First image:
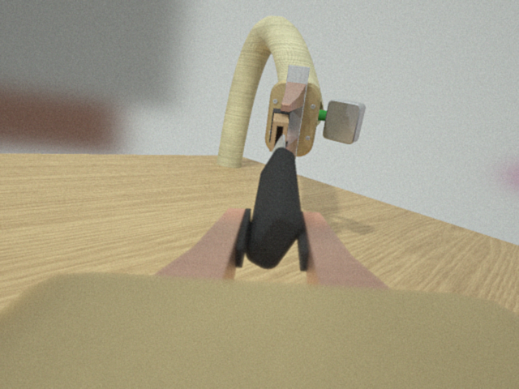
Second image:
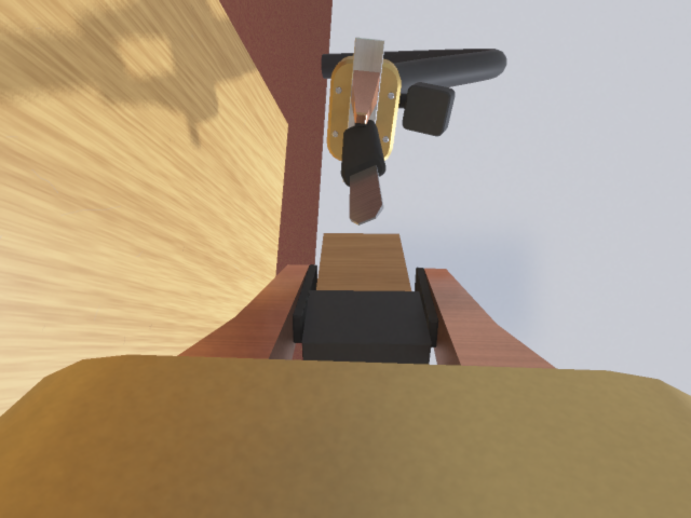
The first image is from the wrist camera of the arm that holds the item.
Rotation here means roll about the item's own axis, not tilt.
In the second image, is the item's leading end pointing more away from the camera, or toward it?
toward
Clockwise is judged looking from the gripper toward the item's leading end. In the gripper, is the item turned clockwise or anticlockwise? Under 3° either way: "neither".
clockwise
